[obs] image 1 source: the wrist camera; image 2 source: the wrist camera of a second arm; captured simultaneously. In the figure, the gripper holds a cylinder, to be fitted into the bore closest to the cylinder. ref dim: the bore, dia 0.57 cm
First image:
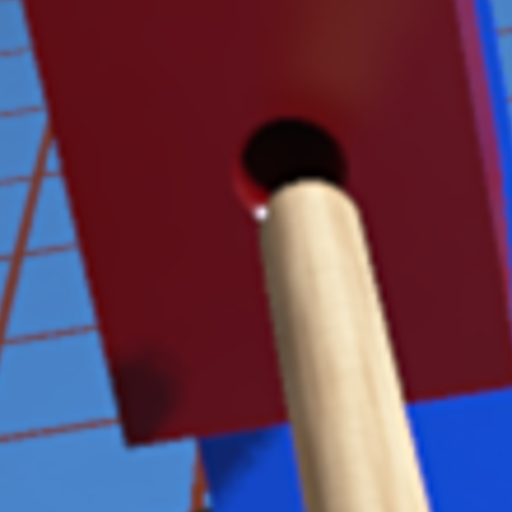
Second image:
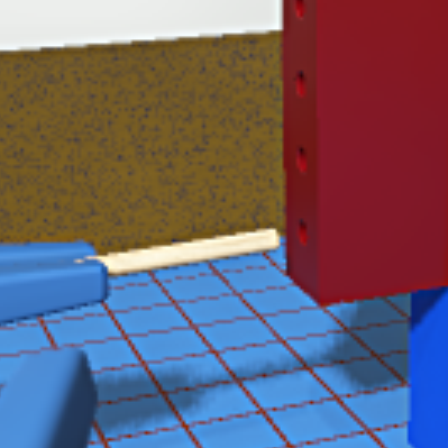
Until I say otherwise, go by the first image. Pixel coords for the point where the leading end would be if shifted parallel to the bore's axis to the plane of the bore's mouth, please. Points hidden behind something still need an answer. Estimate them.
(311, 175)
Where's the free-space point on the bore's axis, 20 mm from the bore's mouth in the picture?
(281, 322)
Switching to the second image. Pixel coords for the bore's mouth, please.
(302, 232)
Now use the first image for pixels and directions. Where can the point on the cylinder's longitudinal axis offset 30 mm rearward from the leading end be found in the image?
(358, 474)
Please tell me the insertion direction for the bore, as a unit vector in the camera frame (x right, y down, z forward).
[-0.01, -0.44, 0.90]
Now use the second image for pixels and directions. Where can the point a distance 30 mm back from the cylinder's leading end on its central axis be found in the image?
(156, 259)
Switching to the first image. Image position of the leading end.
(308, 227)
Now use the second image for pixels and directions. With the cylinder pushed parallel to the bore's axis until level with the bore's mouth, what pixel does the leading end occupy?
(304, 235)
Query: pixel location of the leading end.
(275, 239)
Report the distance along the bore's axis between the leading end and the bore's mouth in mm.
7.4 mm
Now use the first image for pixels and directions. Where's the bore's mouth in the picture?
(290, 171)
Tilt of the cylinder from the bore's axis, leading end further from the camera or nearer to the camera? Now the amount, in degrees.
further, 2°
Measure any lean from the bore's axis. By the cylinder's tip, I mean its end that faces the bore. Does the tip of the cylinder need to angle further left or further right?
Further right
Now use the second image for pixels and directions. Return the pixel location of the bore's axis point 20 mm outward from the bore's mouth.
(223, 243)
